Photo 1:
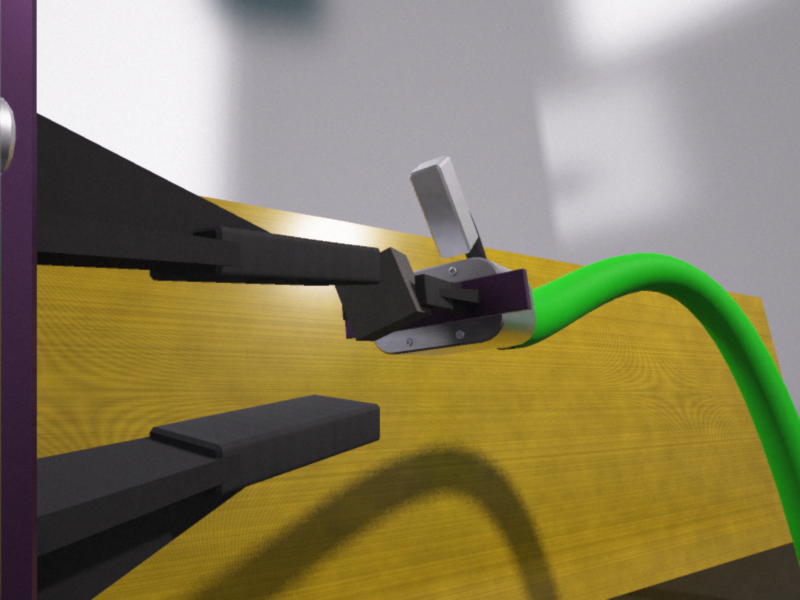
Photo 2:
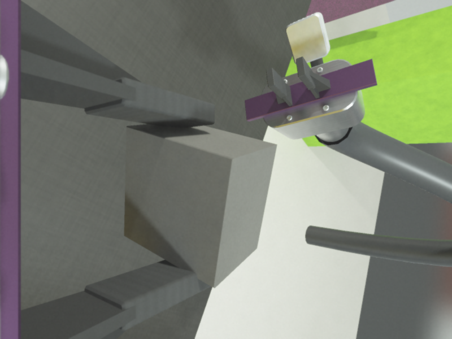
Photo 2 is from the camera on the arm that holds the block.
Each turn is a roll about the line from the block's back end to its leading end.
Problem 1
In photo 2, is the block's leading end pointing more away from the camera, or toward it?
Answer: away

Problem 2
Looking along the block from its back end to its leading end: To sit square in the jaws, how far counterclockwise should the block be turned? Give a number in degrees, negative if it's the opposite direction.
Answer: +16
